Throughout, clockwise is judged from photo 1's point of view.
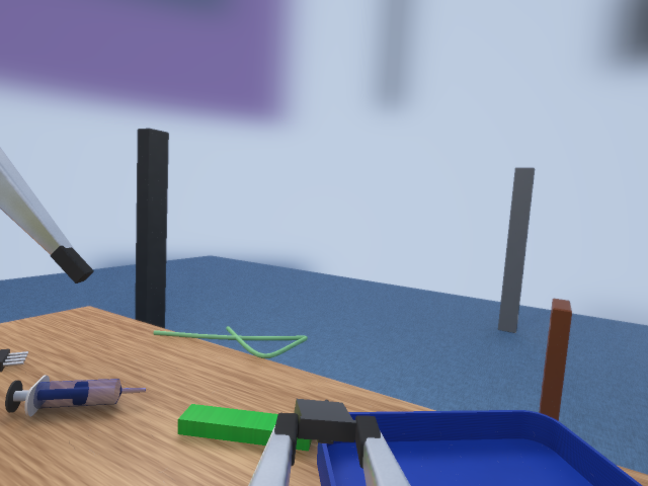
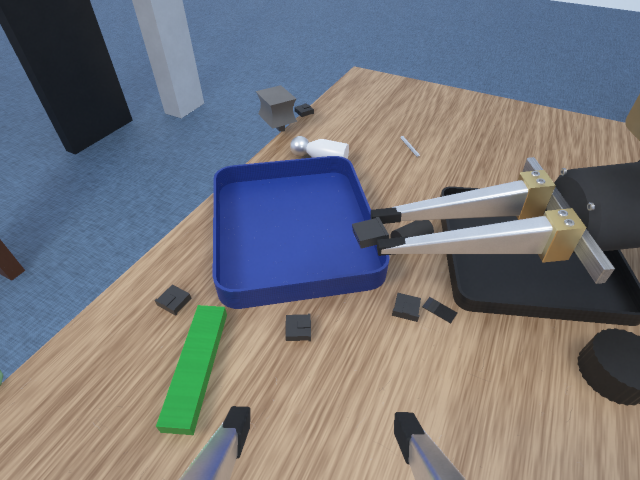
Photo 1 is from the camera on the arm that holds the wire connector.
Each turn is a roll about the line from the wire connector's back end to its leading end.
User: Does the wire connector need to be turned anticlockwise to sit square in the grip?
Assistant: yes
